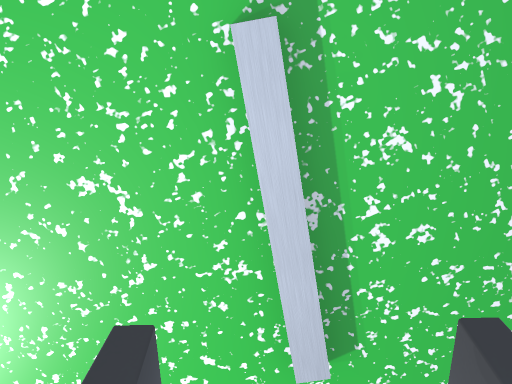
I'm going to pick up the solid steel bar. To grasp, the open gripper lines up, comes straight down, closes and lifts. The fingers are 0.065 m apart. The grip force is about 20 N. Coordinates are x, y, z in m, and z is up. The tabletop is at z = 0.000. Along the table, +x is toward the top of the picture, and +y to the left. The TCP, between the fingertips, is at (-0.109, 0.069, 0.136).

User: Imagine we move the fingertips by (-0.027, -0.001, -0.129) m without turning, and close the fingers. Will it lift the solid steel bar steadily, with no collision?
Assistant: Yes

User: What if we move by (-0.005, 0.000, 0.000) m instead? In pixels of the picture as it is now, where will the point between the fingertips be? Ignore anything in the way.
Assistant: (304, 377)

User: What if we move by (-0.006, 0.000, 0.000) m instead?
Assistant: (304, 382)

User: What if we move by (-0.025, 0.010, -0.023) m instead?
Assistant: (257, 372)
